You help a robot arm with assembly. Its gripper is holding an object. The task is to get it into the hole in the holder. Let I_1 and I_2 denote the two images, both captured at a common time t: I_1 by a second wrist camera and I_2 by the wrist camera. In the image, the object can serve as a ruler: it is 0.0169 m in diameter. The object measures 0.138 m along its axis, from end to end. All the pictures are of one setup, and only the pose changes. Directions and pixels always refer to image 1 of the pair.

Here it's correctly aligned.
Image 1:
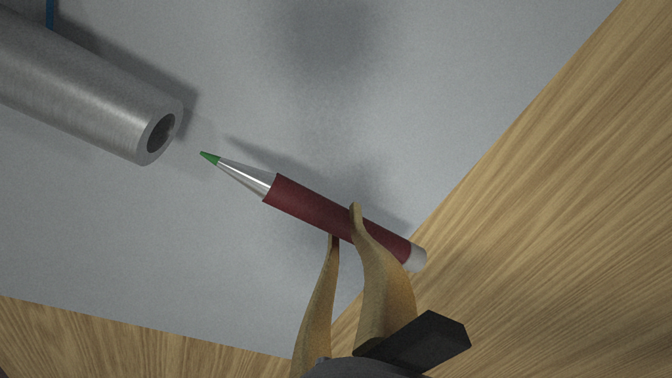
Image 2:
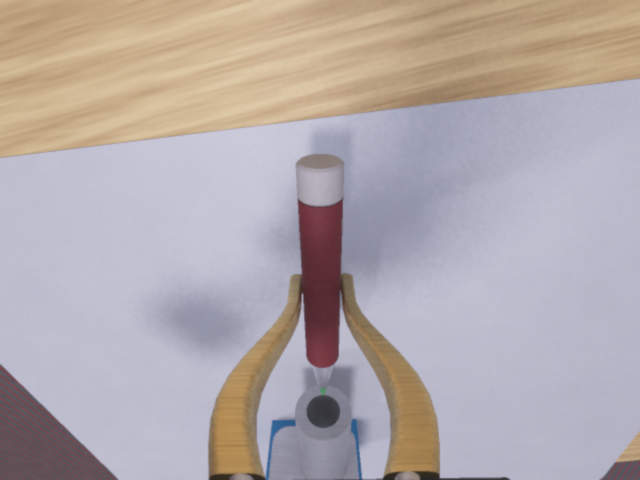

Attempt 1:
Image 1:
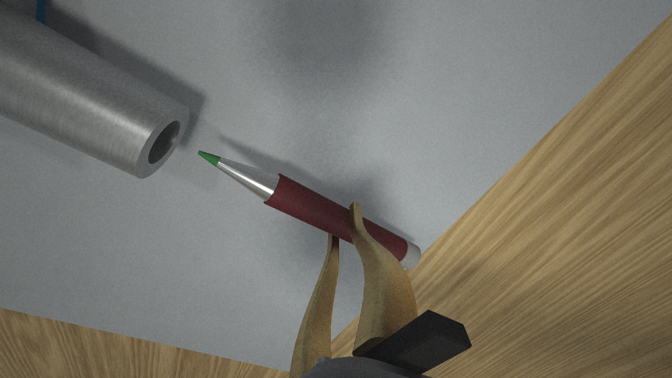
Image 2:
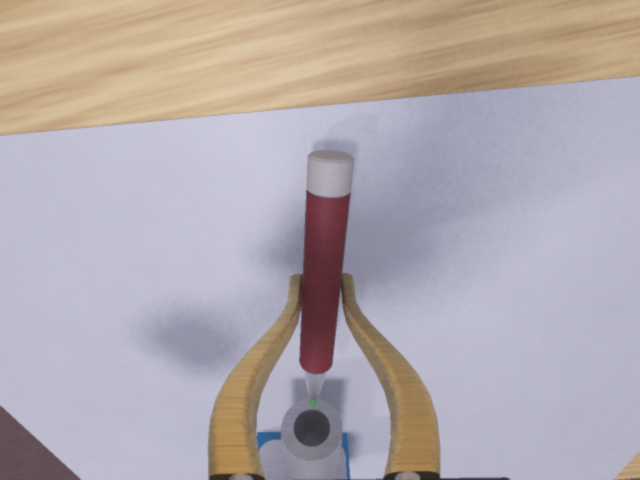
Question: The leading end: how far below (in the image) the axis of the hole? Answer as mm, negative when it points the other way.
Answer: -2.8
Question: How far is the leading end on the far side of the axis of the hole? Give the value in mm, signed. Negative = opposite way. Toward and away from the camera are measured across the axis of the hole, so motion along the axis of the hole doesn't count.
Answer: 4.1
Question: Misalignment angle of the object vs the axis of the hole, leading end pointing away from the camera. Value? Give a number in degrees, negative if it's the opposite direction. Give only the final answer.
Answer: -6
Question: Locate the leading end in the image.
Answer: (198,152)

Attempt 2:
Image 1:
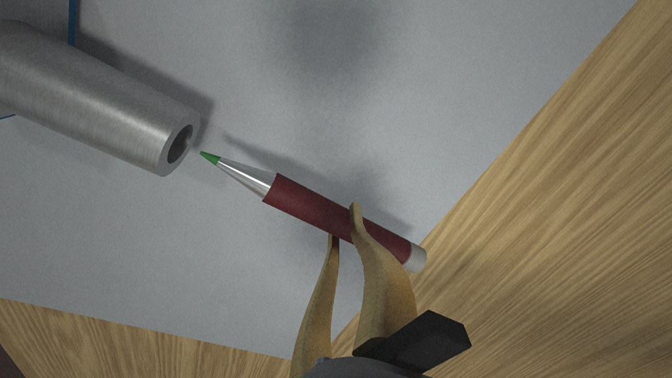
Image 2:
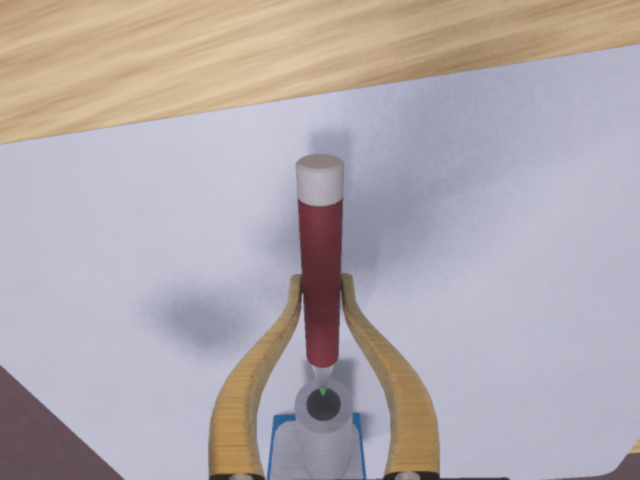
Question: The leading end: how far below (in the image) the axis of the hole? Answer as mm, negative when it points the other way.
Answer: -0.4
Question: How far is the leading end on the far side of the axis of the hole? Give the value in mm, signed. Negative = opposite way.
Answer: 0.6
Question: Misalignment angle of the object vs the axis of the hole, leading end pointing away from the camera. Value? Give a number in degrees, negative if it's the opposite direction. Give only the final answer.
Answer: -1
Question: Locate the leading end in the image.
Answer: (200,152)
